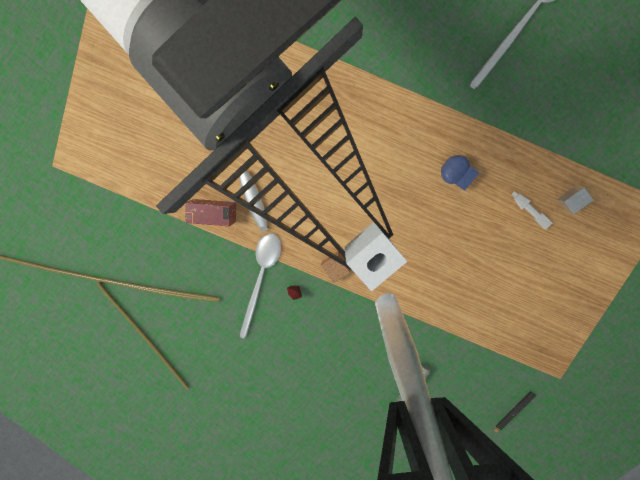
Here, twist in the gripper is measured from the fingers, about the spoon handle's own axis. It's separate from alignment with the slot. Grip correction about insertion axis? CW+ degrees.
+22°

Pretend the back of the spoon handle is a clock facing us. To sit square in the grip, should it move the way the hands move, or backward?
It should move the way the hands move, 22°.

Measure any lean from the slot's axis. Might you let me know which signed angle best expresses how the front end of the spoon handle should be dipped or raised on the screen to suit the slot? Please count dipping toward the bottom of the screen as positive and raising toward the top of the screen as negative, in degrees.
+3°

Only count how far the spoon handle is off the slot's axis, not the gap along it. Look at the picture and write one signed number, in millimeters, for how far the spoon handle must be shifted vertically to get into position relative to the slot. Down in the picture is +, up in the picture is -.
-7.7 mm

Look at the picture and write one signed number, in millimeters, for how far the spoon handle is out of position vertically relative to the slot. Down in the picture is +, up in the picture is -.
+7.7 mm

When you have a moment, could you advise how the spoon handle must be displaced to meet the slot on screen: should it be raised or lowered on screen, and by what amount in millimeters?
Raised, 7.7 mm

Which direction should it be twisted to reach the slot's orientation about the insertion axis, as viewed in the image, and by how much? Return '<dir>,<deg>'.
counterclockwise,16

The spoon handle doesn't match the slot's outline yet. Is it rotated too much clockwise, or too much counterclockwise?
It's rotated too much clockwise.
